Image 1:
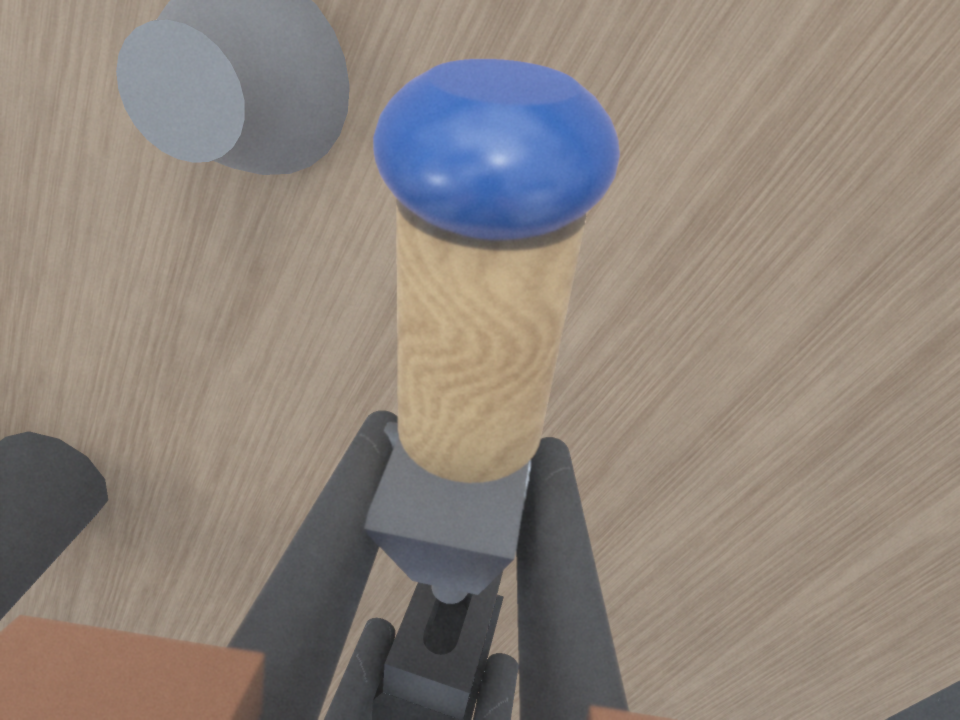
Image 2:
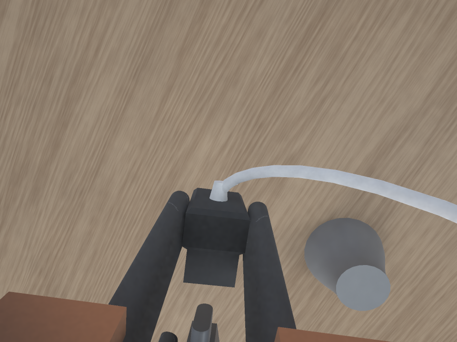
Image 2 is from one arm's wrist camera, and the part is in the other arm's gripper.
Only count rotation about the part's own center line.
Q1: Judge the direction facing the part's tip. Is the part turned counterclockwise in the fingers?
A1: yes
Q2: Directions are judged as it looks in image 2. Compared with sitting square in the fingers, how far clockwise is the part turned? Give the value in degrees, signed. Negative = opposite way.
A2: -4.5
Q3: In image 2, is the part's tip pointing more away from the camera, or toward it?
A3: toward
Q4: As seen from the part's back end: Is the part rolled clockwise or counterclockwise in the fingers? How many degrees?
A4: 4.5° clockwise
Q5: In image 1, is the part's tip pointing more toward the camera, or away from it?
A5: away
